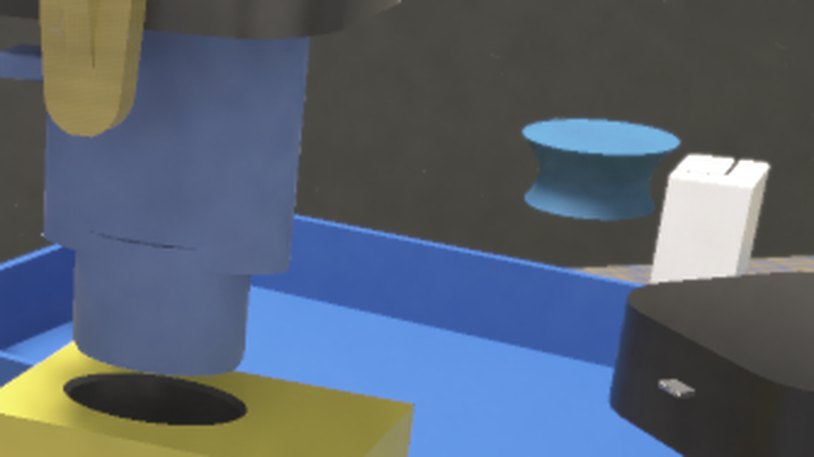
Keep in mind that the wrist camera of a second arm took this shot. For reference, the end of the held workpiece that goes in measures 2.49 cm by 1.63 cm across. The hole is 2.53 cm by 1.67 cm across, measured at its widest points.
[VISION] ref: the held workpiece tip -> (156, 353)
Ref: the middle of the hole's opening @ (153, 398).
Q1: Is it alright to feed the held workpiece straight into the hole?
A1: Yes. It's lined up and straight, so push it straight in.

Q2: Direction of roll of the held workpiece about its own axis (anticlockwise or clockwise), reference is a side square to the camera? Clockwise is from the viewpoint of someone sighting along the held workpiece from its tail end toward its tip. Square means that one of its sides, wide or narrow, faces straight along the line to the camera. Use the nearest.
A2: clockwise

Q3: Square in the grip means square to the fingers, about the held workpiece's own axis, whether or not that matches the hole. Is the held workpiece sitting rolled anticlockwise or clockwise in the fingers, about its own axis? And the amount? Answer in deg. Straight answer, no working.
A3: 0.0 deg
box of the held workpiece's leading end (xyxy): [76, 332, 239, 376]
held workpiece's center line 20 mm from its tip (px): (165, 211)
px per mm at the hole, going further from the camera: 2.5
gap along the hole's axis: 6.6 mm
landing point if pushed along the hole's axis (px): (153, 398)
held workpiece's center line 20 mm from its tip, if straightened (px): (165, 211)
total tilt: 0.0 deg
